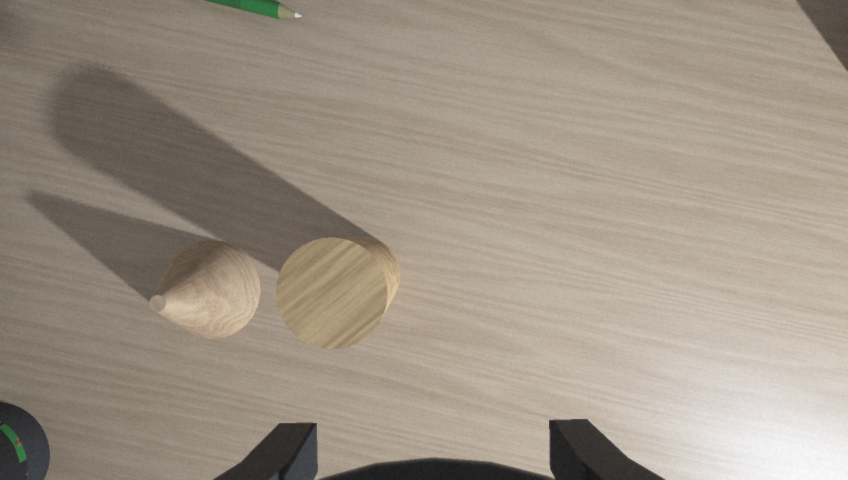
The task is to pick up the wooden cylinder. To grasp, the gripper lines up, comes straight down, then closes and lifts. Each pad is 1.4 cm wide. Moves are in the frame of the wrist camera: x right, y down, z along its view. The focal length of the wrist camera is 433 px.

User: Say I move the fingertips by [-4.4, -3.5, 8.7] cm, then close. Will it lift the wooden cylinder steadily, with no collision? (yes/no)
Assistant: yes

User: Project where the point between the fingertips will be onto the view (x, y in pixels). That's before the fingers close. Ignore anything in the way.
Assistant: [338, 287]
